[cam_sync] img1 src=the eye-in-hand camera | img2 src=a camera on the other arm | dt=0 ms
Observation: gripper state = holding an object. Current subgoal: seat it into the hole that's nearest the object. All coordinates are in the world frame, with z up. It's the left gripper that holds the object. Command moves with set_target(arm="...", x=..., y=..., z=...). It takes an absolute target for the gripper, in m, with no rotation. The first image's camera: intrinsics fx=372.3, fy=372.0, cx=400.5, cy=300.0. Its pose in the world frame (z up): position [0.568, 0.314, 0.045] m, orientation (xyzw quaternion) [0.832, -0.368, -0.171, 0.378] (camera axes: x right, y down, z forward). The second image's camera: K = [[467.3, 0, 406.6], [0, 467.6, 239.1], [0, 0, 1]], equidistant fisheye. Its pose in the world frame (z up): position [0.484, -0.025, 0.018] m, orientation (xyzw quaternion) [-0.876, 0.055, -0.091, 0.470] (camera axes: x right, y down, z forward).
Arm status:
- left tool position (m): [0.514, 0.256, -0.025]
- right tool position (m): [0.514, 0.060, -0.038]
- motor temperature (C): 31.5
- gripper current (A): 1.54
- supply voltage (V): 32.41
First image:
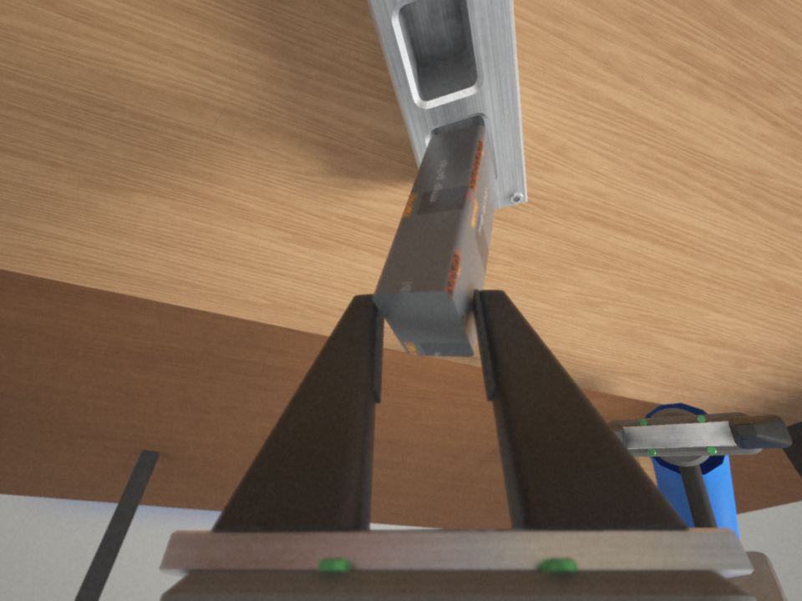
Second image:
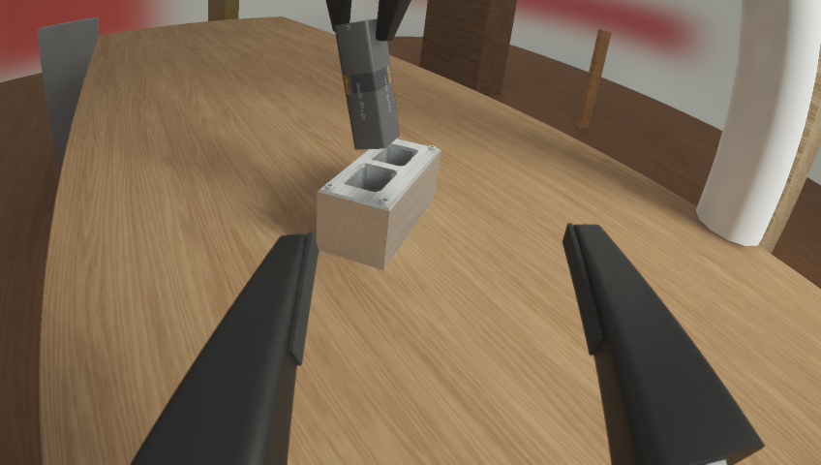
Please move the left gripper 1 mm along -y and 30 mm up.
set_target(arm="left", x=0.514, y=0.255, z=0.005)
